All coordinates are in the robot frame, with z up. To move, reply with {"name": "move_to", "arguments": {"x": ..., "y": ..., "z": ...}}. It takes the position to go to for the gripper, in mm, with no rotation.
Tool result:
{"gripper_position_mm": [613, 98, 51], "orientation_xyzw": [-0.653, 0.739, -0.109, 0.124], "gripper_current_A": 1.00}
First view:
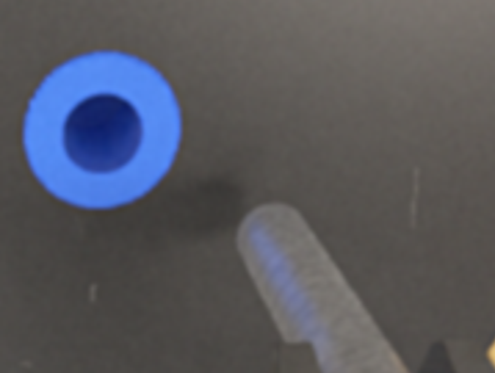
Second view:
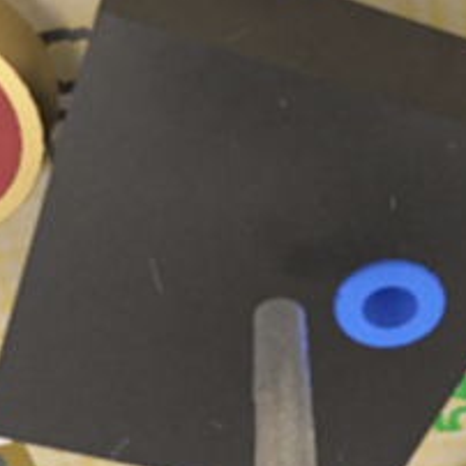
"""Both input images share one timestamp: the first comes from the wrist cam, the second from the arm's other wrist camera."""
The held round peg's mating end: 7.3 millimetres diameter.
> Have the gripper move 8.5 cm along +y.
{"name": "move_to", "arguments": {"x": 613, "y": 183, "z": 51}}
